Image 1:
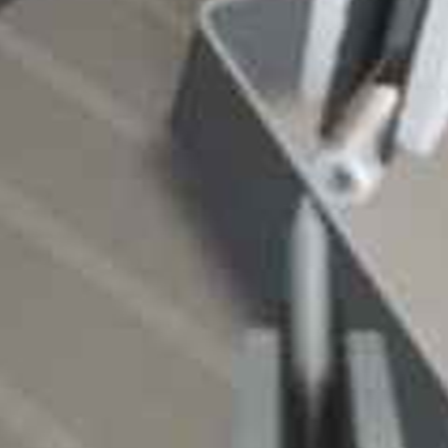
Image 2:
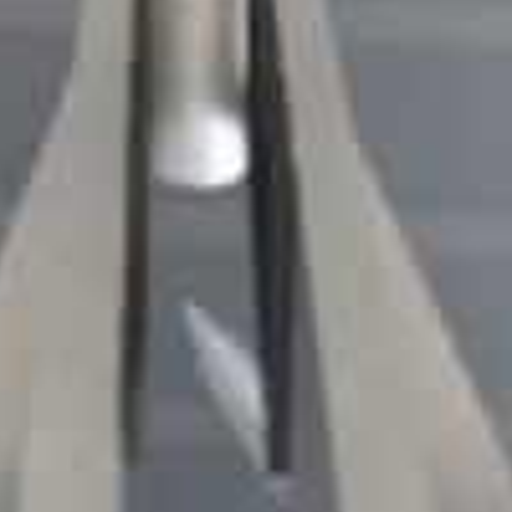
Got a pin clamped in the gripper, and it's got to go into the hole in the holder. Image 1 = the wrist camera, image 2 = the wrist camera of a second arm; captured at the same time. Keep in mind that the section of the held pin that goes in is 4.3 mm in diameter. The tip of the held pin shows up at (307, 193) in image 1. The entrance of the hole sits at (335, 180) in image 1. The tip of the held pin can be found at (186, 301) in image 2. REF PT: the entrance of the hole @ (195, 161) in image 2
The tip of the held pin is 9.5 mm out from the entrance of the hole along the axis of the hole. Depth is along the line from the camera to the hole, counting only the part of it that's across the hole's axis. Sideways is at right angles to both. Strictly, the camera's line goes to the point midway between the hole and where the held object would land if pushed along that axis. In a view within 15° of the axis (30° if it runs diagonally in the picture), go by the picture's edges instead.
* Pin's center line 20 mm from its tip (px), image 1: (309, 339)
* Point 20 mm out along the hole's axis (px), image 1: (267, 273)
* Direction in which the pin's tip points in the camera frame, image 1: [0.07, -0.70, 0.71]
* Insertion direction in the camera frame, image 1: [0.50, -0.45, 0.74]
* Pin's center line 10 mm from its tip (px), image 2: (241, 392)
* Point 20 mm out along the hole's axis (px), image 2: (192, 387)
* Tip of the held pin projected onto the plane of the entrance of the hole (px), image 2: (187, 189)
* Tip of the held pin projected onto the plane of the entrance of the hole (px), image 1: (338, 152)
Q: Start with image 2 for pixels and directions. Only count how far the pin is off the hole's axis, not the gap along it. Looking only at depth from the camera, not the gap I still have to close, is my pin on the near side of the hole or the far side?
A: It's on the near side.
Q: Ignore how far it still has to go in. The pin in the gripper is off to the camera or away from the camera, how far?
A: To the camera, 5 mm.
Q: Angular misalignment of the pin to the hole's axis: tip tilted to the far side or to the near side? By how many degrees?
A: 11° to the near side
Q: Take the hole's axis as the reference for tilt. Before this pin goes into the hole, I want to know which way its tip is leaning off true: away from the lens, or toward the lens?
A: Toward the lens
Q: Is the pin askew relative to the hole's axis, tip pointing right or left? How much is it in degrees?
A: 27° left
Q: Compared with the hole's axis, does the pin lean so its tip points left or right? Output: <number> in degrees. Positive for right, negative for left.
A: -27
